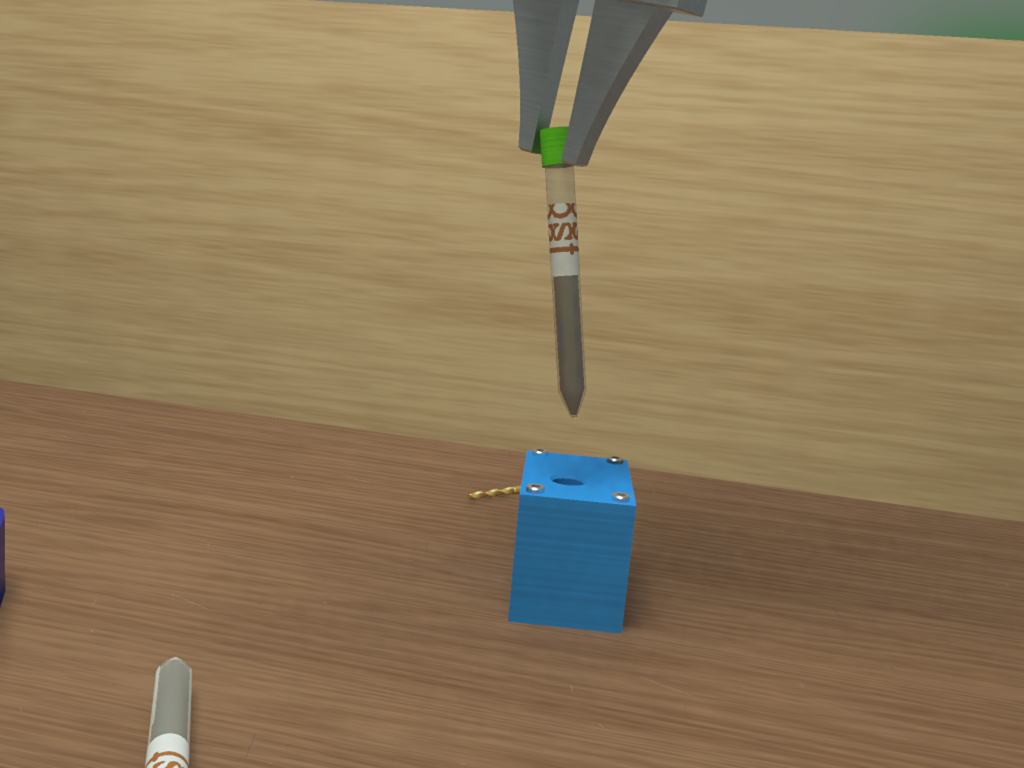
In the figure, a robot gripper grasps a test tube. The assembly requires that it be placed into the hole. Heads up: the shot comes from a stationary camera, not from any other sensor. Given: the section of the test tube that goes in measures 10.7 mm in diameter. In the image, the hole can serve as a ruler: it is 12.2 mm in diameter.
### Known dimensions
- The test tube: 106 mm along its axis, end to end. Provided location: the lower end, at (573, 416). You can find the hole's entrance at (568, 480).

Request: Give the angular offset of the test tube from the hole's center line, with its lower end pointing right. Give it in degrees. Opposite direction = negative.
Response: 9.0

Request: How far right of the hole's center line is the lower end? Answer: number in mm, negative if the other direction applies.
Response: -0.3

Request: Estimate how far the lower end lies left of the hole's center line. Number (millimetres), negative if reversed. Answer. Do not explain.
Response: 0.3

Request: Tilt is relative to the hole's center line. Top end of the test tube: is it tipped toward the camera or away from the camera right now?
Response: away

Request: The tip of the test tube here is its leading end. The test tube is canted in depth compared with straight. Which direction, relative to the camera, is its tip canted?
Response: Toward the camera

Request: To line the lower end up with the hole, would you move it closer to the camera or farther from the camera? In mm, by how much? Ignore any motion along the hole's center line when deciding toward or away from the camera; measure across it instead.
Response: 7.4 mm farther

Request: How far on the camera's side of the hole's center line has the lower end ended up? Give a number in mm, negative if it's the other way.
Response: 7.4
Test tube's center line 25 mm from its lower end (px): (569, 350)
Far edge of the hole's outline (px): (568, 475)
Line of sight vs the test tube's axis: 84.1 degrees
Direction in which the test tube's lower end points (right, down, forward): [0.06, 1.00, 0.07]
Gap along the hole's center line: 26.7 mm
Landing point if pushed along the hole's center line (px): (566, 485)
